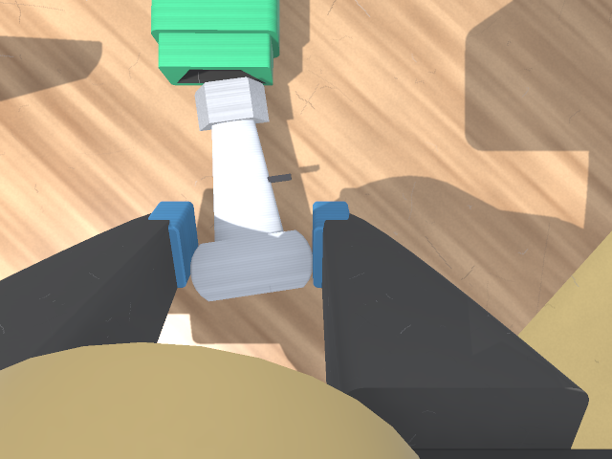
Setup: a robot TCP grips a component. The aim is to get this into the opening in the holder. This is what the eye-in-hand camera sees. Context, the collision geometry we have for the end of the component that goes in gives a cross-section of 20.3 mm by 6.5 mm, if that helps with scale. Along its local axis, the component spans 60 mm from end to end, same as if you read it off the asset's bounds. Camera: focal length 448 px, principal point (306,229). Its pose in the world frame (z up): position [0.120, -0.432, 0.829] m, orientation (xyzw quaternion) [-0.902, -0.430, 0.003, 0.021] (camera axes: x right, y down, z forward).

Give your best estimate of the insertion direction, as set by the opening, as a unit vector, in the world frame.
[-0.78, 0.63, 0.00]
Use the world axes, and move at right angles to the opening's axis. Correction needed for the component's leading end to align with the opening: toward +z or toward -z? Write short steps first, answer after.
Move to the right ≈ -2.5 mm, along [0.62, 0.77, -0.17]
Move further from the camera ≈ 5.1 mm, along [-0.11, -0.13, -0.98]
z: -2.5 × -0.17 + 5.1 × -0.98 = -4.6 mm
Answer: -z
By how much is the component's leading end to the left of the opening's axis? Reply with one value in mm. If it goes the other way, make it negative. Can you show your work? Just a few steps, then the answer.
Tip at (227,83), opening at (218,76)
Gap along the axis ≈ 3.8 mm
Pushed straight in, it lands at (227,70)
Its miss has a component of 9.0 px to the right
Scale that way ≈ 3.53 px/mm
Offset = 9.0 / 3.53 = 2.5 mm
Answer: -2.5
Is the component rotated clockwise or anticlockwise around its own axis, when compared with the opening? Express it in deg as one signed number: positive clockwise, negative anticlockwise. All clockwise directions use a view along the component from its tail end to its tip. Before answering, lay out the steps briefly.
Across its tip, its midline runs from (194,88) to (259,79)
Matched to the opening, that would run from (195,88) to (259,79)
So it's rolled about 1° clockwise
Answer: 1
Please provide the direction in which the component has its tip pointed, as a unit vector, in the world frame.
[-0.86, 0.51, 0.01]
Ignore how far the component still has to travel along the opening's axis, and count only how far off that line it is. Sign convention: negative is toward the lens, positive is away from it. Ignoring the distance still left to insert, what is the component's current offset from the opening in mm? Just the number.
-5.1
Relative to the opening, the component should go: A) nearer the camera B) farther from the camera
B
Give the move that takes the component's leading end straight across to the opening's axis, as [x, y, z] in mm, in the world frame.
[-2.1, -2.6, -4.6]
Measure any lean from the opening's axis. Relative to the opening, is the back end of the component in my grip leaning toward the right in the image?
Yes
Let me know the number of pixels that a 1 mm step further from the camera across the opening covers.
1.3
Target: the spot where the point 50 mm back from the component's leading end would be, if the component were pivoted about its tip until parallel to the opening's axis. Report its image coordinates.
(226,260)
